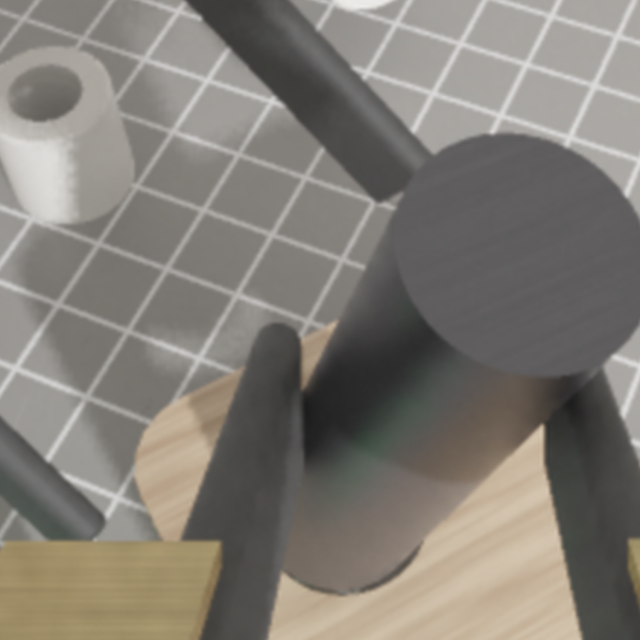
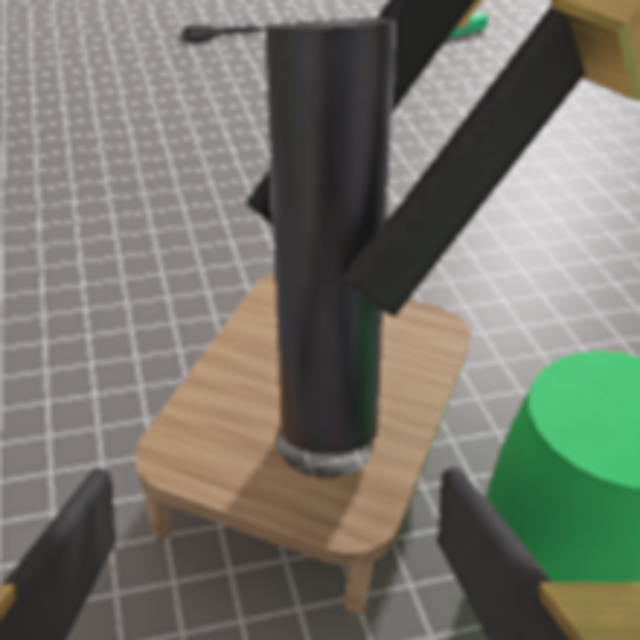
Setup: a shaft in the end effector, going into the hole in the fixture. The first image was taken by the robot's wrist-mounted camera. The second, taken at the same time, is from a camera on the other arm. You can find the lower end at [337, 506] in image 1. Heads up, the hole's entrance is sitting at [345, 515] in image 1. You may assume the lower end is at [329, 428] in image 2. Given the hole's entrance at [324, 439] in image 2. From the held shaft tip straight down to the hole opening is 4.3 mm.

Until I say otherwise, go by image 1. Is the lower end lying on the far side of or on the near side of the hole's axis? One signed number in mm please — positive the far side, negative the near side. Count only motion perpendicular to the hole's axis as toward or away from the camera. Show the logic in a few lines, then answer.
Image 1: lower end at [337, 506], hole at [345, 515]
Image 2: lower end at [329, 428], hole at [324, 439]
Let g be the gap along the axis, d the offset away from image 1's camera, and s the offset to the right in image 1
s ≈ -0.8 mm
In image 1 it looks 1.3 mm out along the axis: 0.39 g + 0.92 d = 1.3
In image 2 it looks 2.8 mm out along the axis: 0.67 g - 0.58 d + 0.47 s = 2.8
Solving: g = 4.4 mm, d = -0.4 mm
Final answer: -0.4
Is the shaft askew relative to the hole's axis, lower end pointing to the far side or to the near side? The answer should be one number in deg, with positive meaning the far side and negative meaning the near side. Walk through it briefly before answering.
Lower end at [337, 506]
50 mm back along its center line: [428, 382]
If it were straight, that would be at [312, 320]
The difference has a component of 67.4 px to the near side
At about 8.14 px/mm, that's 67.4 / 8.14 = 8.3 mm
Its top leans asin(8.3 / 50) = 10° that way, so its lower end points to the far side
Final answer: 10
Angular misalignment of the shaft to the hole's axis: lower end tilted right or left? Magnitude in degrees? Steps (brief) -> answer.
Lower end at [337, 506]
50 mm back along its center line: [428, 382]
If it were straight, that would be at [312, 320]
The difference has a component of 105.9 px right
At about 9.39 px/mm, that's 105.9 / 9.39 = 11.3 mm
Its top leans asin(11.3 / 50) = 13° that way, so its lower end points left
Final answer: Left, 13°
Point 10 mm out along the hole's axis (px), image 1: [341, 485]
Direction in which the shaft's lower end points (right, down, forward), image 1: [-0.24, 0.41, 0.88]
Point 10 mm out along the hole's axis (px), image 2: [326, 410]
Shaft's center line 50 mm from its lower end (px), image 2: [329, 213]
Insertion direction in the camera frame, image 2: [0.00, 0.66, 0.75]
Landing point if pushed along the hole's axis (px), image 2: [328, 440]
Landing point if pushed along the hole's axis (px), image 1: [339, 518]
